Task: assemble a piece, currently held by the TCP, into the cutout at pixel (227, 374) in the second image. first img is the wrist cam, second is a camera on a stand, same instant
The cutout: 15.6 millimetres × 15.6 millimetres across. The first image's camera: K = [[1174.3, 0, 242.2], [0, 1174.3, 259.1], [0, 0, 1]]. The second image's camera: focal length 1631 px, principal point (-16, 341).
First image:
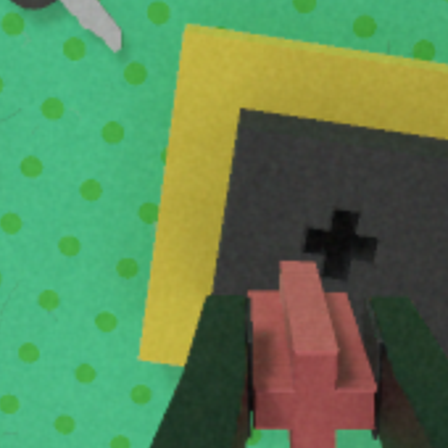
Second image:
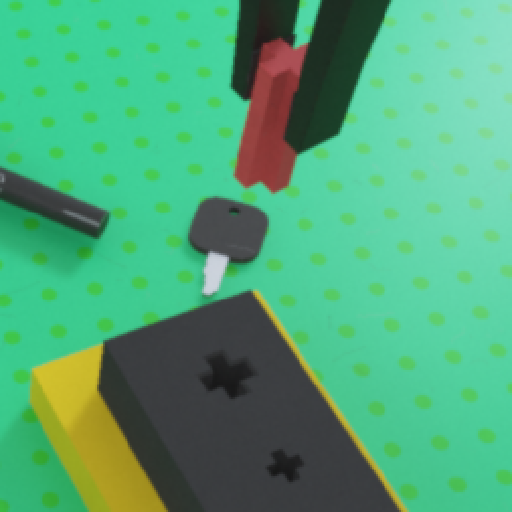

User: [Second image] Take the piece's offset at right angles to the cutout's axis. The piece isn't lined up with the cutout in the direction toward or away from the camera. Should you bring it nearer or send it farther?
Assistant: Nearer
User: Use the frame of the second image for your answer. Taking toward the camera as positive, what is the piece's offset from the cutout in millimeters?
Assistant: -16.6 mm
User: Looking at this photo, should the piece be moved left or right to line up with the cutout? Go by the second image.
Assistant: It should be moved right.
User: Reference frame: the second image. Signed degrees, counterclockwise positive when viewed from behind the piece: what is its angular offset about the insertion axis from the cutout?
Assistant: +8
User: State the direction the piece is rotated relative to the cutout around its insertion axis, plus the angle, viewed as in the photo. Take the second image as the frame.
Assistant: counterclockwise, 8°
